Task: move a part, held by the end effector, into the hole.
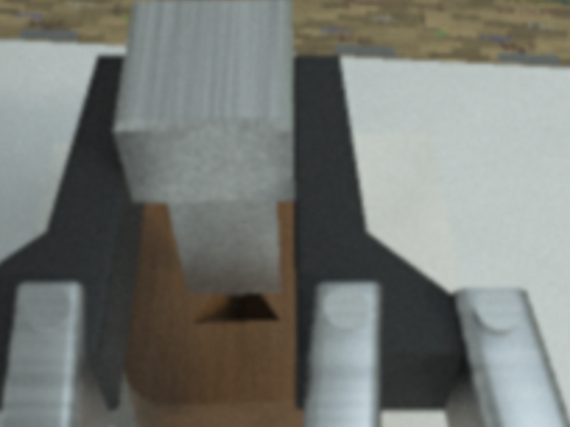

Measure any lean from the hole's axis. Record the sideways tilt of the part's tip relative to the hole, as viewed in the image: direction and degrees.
Right, 2°
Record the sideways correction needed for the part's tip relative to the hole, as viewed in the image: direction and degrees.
Left, 2°
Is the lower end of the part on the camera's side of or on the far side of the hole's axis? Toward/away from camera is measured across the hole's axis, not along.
Camera's side
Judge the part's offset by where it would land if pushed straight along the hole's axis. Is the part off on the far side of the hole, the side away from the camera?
No
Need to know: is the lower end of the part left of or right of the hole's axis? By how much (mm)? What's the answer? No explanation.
Right, 0.3 mm
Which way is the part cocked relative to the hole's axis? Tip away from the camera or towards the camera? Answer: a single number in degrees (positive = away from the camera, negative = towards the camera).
9
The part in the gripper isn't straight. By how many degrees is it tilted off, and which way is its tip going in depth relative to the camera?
9°, tip away from the camera
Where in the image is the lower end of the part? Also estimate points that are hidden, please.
(236, 271)
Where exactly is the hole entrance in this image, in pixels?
(236, 300)
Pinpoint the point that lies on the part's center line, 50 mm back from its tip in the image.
(209, 74)
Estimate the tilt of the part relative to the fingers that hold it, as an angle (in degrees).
88°
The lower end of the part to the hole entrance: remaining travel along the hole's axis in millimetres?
13.0 mm
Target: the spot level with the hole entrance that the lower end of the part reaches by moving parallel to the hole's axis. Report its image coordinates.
(239, 318)
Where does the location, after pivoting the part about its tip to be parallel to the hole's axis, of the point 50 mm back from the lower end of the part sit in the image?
(219, 27)
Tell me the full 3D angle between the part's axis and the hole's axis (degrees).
9°
